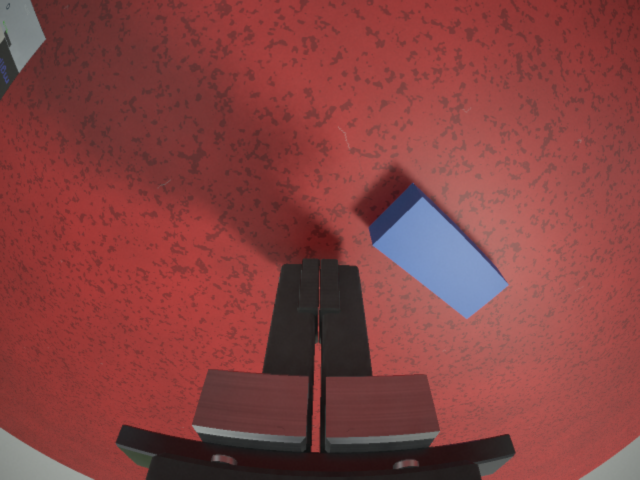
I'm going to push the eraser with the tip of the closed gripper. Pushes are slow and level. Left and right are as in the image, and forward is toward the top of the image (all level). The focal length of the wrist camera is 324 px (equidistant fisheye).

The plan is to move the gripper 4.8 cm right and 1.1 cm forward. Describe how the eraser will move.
It slides, and turns clockwise by about 45° (seen from above).

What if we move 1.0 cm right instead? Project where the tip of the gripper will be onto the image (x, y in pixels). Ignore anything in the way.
(348, 276)
